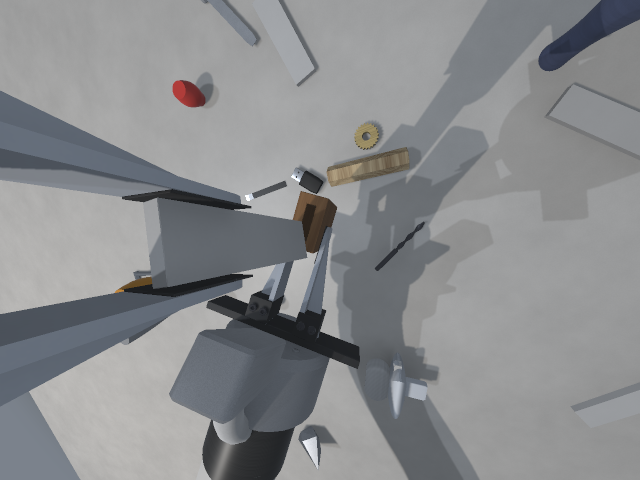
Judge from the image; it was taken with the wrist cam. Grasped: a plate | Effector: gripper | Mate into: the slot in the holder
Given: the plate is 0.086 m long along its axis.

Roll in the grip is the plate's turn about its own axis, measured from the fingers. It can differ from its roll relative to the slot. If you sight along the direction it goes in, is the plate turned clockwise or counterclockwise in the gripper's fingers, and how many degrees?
Counterclockwise, 8 degrees
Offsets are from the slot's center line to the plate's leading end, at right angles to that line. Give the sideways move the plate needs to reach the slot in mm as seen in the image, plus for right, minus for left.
+3.1 mm
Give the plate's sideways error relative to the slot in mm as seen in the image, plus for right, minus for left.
-3.1 mm
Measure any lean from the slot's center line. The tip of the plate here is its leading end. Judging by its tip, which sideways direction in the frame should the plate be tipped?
Left
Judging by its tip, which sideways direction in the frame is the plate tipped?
Right
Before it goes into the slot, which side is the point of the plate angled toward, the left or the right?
It's angled toward the right.
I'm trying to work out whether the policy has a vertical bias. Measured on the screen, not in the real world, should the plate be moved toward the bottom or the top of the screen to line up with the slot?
Top
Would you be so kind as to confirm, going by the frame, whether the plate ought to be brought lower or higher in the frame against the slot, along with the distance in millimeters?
Higher, 11.6 mm
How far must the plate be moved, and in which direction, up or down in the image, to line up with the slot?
11.6 mm up
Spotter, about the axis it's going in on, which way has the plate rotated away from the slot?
Counterclockwise
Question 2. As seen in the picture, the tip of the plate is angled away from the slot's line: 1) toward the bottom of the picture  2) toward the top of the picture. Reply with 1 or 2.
1
